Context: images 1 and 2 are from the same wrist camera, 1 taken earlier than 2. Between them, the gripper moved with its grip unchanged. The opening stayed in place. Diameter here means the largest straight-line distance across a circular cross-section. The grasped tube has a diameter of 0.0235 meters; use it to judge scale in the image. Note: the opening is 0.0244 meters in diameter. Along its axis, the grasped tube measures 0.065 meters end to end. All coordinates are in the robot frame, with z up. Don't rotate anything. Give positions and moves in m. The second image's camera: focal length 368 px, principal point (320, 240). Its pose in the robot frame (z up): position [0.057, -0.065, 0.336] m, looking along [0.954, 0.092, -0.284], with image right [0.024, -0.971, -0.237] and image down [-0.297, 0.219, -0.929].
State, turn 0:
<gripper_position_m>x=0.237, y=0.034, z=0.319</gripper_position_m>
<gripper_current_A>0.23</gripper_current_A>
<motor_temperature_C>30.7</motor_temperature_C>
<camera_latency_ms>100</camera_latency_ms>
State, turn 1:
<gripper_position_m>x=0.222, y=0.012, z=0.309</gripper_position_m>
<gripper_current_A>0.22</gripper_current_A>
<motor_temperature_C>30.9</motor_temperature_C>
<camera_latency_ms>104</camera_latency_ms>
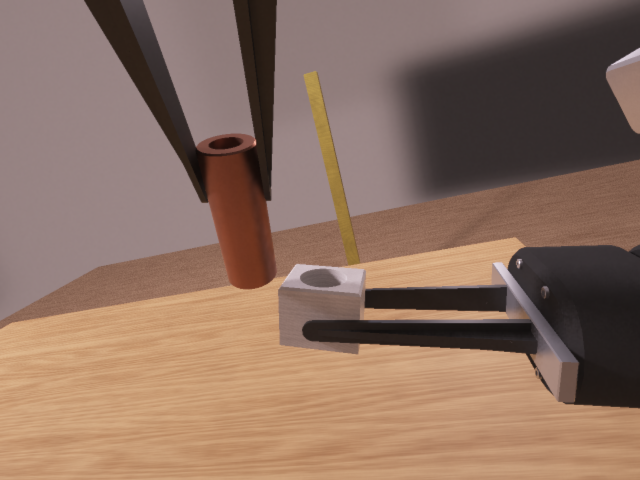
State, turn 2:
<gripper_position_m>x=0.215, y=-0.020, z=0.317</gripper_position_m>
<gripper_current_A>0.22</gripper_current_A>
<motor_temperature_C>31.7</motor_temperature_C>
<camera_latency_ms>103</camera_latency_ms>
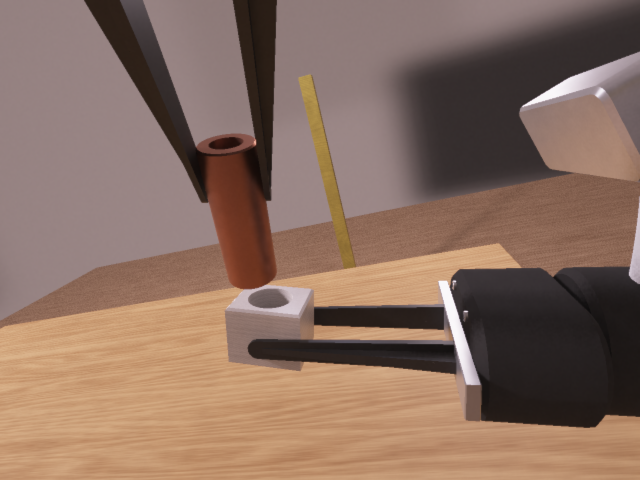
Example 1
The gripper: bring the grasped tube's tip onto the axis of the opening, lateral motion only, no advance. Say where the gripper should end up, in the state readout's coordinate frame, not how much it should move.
x=0.232, y=-0.025, z=0.316
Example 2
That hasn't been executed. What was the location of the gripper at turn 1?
x=0.222, y=0.012, z=0.309
